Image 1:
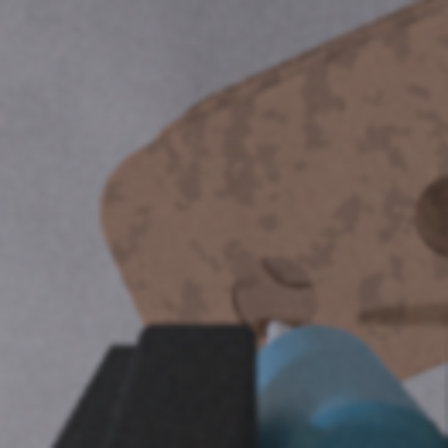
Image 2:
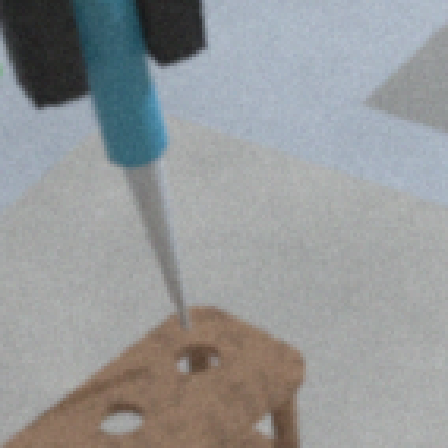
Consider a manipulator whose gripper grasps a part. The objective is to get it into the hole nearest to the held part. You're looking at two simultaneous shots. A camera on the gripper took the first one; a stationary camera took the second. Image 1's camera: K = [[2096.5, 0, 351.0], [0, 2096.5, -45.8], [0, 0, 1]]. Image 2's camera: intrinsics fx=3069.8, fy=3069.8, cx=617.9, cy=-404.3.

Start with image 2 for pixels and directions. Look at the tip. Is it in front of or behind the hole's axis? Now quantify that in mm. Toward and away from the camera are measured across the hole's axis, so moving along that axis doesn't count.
1.5 mm behind

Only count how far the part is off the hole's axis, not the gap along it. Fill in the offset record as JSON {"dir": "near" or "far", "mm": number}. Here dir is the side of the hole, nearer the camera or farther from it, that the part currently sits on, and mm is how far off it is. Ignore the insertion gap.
{"dir": "far", "mm": 1.5}

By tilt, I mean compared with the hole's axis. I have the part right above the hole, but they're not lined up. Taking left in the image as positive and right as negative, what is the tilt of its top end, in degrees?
7°

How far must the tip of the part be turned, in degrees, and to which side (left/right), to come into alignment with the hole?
7 degrees, left

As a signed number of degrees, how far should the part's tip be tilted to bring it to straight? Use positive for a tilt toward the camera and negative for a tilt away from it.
+9°

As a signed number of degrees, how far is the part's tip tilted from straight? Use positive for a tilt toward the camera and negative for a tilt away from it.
-9°

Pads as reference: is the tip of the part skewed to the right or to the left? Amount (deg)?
5° right

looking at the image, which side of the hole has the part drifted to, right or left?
left

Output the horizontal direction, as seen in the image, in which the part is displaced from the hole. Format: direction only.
left

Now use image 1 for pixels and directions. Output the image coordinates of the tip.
[276, 329]

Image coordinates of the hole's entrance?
[274, 298]

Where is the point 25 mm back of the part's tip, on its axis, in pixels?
[293, 361]

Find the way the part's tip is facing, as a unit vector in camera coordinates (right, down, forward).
[-0.09, 0.07, 0.99]

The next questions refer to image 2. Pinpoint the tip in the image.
[186, 327]

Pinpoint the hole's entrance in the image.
[197, 358]

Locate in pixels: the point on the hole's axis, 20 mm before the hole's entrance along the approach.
[189, 274]

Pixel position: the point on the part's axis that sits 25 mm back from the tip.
[162, 237]

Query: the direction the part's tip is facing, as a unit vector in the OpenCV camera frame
[0.10, 0.80, 0.59]

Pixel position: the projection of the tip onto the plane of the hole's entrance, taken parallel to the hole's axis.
[189, 354]

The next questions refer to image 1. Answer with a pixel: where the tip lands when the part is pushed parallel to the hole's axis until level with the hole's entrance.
[282, 315]
